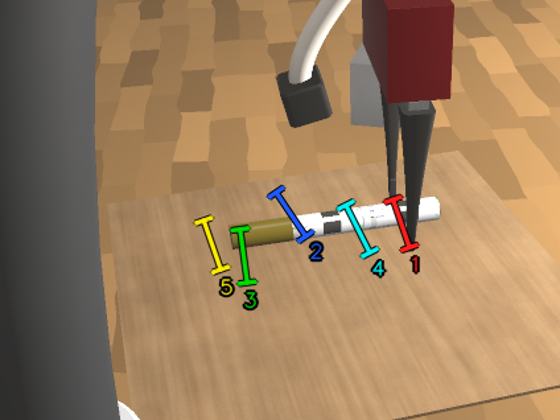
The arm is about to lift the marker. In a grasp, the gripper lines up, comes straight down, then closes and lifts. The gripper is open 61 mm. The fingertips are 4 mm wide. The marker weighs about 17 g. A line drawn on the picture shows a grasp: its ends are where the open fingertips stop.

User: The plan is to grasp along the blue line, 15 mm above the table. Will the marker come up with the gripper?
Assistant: No.
